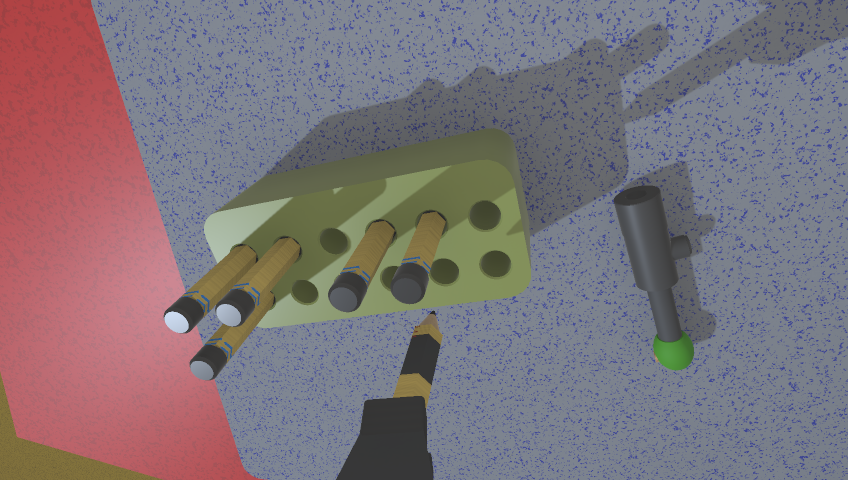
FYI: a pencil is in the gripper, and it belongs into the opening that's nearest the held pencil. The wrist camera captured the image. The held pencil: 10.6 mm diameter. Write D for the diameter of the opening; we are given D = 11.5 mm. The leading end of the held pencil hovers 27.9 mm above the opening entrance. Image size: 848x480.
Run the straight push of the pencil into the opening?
Yes. It's lined up and straight, so push it straight in.
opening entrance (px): x=444, y=272
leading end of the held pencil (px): x=433, y=311
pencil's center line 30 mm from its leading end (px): x=418, y=369
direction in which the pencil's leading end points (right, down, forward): [0.17, -0.43, 0.89]
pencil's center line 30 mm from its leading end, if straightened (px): x=418, y=369
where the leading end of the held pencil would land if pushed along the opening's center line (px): x=444, y=272
